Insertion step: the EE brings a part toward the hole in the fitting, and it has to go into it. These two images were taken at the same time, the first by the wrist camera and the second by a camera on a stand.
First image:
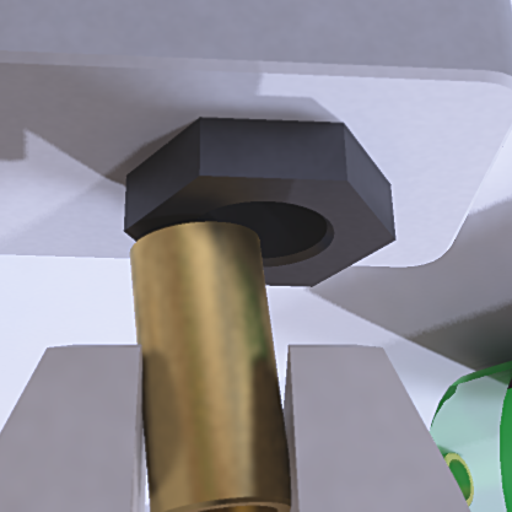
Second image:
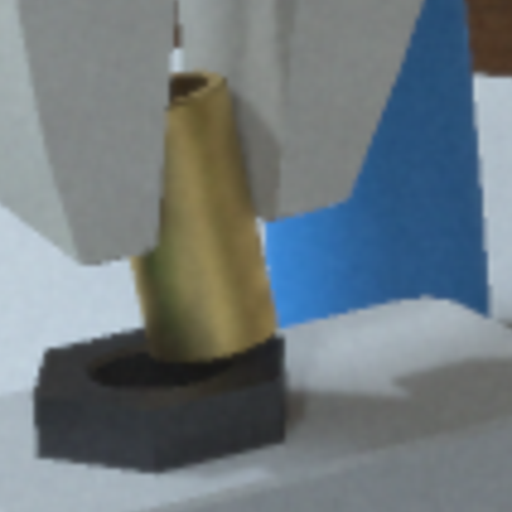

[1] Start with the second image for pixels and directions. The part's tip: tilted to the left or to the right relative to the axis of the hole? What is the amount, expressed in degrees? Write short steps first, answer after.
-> Tip at [214, 337]
10 mm back along its center line: [186, 210]
If it were straight, that would be at [204, 208]
The difference has a component of 18.1 px to the left
At about 13.59 px/mm, that's 18.1 / 13.59 = 1.3 mm
Its back end leans asin(1.3 / 10) = 7° that way, so its tip points to the right
Final answer: 7 degrees right
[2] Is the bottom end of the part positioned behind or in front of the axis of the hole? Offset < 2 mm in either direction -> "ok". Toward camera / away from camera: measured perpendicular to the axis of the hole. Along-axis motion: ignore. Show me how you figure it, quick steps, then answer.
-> The second image: tip at [214, 337], hole at [160, 364]
The first image: tip at [194, 248], hole at [260, 235]
Let g be the gap along the axis, d the offset away from the second image's camera, and s the offset to the right in the second image
s ≈ 4.1 mm
In the second image it looks 1.6 mm out along the axis: 0.95 g + 0.31 d = 1.6
In the first image it looks -5.0 mm across the axis (right is positive): -0.53 d - 0.85 s = -5.0
Solving: g = 0.8 mm, d = 2.9 mm
Final answer: behind
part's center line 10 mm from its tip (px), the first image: [209, 380]
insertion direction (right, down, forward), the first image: [0.00, -0.81, 0.58]
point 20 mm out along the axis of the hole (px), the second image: [139, 101]
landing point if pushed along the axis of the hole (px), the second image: [214, 348]
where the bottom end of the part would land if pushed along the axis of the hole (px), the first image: [194, 238]
